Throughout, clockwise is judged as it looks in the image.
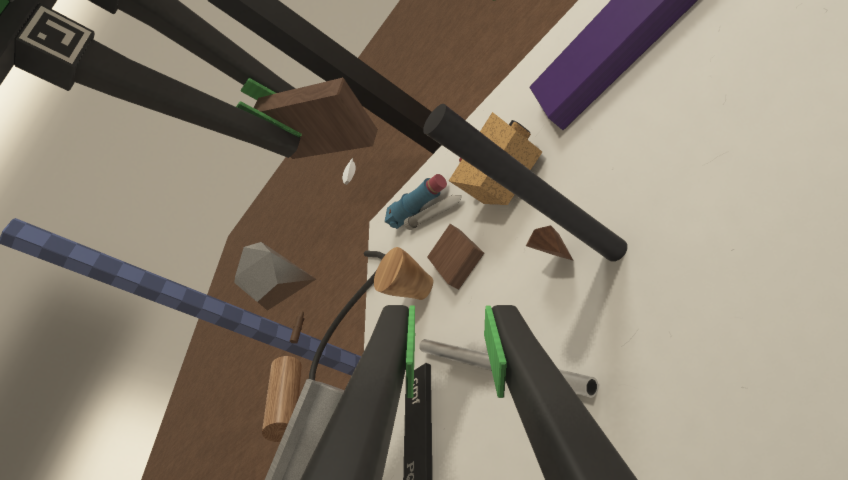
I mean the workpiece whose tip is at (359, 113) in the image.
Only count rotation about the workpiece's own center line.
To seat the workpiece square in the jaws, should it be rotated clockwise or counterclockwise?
Counterclockwise

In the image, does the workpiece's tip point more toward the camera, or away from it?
Toward

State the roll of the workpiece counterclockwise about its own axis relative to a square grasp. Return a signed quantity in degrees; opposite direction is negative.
-5
